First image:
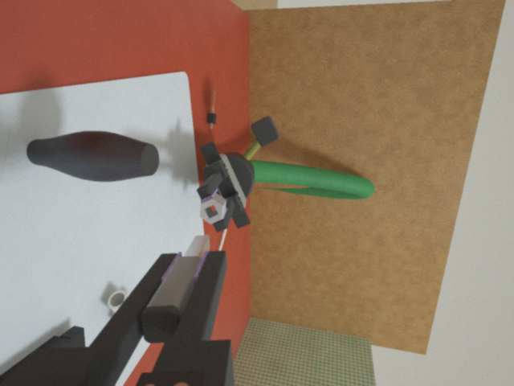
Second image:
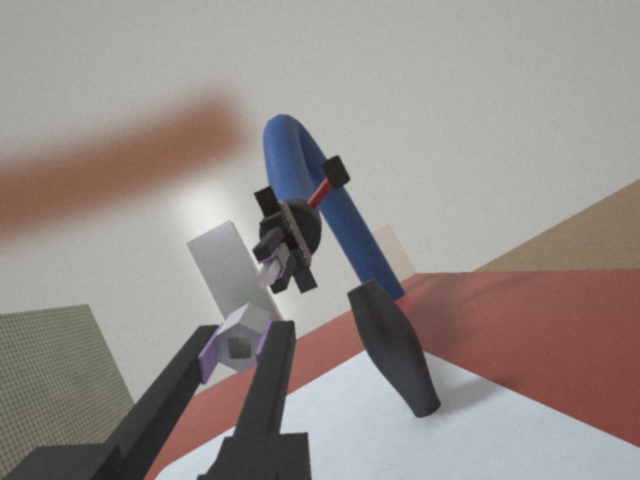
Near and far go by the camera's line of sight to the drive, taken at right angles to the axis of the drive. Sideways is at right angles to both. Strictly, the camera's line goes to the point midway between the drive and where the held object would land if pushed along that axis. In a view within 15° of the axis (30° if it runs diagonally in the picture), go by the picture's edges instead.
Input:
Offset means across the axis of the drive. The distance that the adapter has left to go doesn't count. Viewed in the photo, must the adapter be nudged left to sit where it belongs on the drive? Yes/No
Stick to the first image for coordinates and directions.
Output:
No
